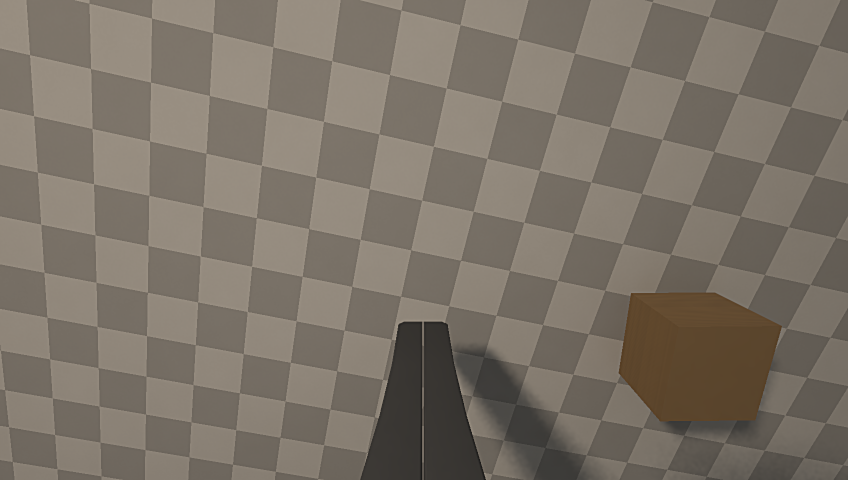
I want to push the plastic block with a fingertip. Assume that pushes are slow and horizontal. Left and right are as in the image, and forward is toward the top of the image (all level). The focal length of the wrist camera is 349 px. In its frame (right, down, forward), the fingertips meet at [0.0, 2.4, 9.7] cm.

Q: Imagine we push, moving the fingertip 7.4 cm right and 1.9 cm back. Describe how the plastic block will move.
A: It slides, and turns counterclockwise by about 30° (seen from above).
